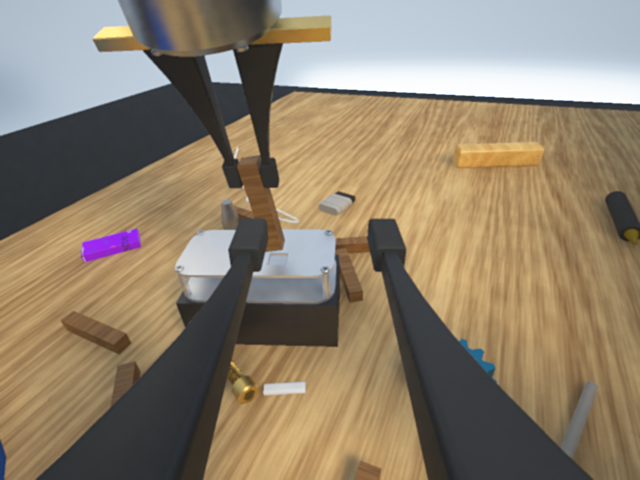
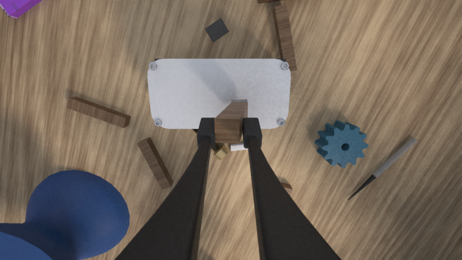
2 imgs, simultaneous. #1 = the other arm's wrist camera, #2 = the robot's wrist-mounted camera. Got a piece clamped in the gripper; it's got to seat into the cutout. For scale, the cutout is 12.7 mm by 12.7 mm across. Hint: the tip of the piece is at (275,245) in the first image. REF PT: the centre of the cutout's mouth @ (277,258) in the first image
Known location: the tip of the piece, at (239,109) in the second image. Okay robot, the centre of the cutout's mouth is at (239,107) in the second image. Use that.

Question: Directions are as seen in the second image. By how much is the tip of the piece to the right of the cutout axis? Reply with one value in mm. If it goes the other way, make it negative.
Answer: -0.1

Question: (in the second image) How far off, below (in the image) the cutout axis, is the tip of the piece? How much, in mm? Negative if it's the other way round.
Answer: 0.0

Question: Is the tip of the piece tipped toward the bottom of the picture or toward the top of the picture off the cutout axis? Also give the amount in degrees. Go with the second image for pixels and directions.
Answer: 0°

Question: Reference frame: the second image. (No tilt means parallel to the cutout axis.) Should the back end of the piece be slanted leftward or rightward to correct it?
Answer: It should be slanted rightward.
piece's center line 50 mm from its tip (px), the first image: (254,180)
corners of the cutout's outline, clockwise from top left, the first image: (270,253), (287,253), (285,264), (267,264)
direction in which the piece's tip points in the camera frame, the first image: [0.19, 0.81, 0.55]
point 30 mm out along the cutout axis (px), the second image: (241,114)
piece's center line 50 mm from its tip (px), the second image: (230,124)
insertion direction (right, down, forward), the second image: [0.00, -0.26, 0.97]
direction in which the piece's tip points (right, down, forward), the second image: [0.14, -0.25, 0.96]
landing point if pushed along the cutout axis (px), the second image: (239,107)
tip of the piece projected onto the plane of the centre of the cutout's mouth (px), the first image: (277,258)
